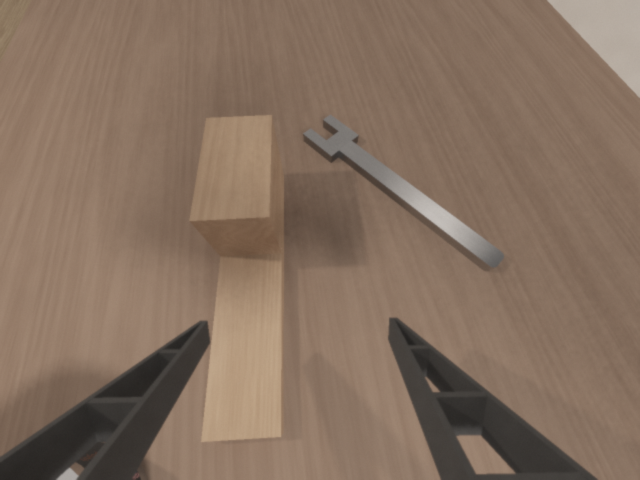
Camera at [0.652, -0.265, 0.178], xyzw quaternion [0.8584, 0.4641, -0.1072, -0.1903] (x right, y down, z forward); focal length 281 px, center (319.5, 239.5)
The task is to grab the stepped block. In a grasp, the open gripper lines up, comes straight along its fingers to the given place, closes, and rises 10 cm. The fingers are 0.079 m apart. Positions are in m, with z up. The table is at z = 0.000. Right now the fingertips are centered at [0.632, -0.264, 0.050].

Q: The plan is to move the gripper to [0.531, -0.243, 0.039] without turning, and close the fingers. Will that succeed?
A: Yes.
